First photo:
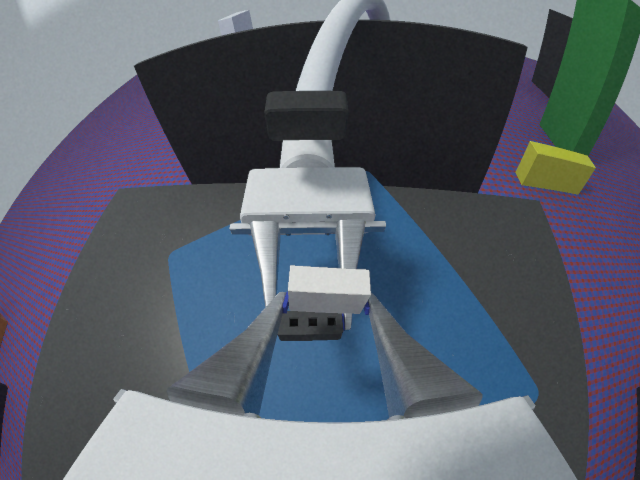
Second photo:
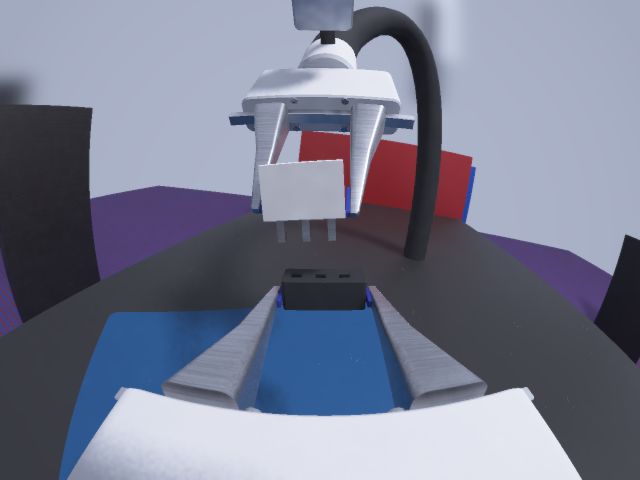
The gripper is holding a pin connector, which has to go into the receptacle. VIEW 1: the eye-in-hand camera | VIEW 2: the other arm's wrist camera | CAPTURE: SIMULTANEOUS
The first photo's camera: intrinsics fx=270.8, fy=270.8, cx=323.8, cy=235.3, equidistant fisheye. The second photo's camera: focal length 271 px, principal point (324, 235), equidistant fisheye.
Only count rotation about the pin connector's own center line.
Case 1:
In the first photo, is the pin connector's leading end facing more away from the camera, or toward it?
away
